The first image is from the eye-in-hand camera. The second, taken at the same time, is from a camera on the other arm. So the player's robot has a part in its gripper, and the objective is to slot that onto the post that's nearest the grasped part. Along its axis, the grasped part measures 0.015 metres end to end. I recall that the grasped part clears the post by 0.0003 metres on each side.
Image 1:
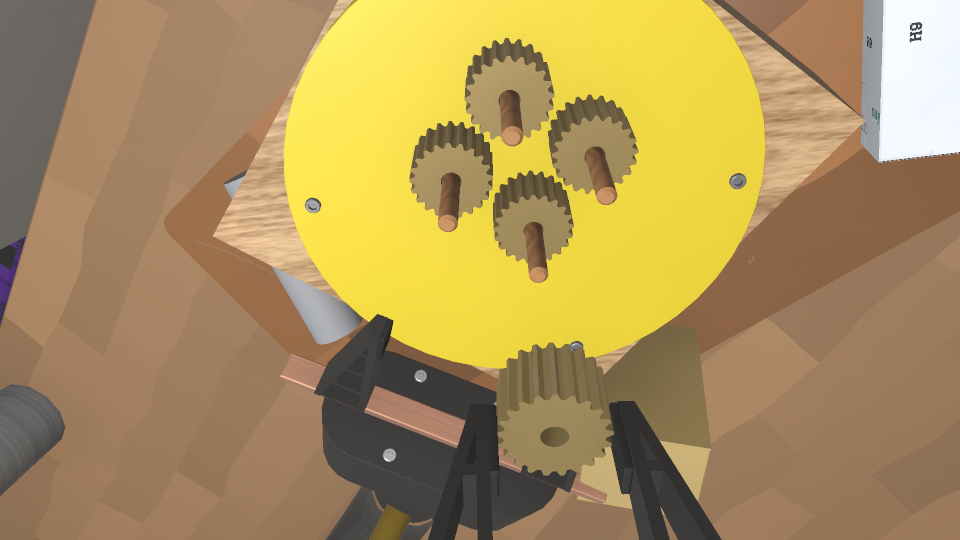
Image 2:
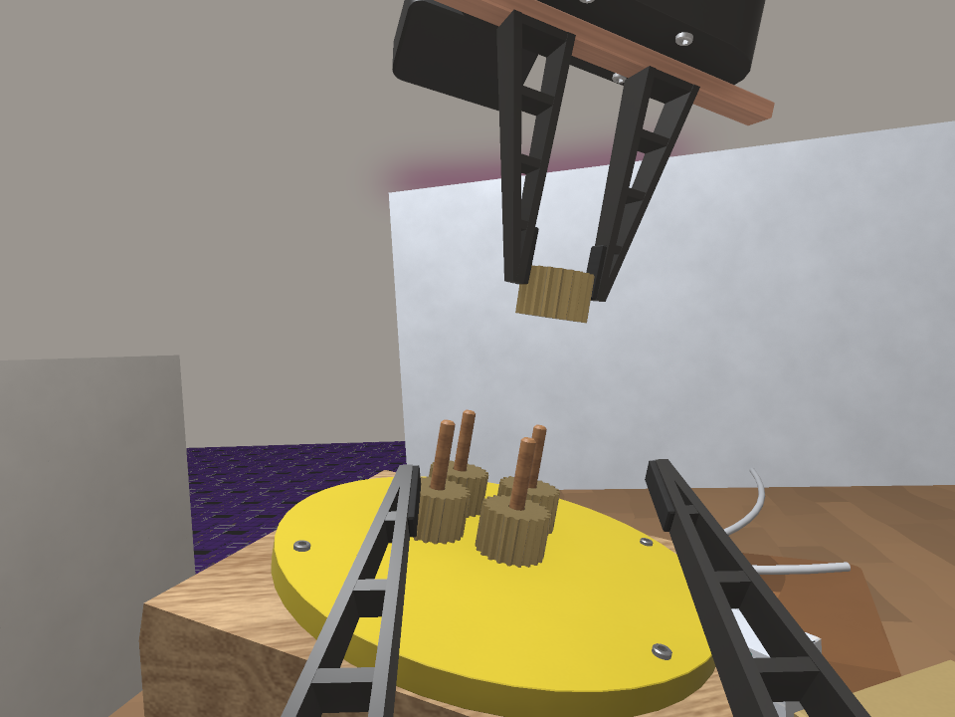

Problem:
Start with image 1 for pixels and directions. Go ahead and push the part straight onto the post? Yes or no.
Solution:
Yes. It's lined up and straight, so push it straight on.
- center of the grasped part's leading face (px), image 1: [550, 383]
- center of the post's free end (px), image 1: [538, 276]
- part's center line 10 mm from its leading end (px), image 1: [553, 417]
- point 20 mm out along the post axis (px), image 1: [544, 323]
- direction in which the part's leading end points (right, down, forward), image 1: [0.03, -0.56, 0.83]
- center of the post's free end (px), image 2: [529, 438]
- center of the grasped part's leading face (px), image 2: [550, 317]
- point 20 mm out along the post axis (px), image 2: [539, 379]
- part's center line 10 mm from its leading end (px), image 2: [555, 287]
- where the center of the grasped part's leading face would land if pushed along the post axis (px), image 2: [529, 438]
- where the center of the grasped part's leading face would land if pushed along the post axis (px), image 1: [538, 277]

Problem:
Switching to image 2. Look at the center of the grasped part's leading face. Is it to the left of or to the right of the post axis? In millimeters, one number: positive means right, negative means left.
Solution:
0.1
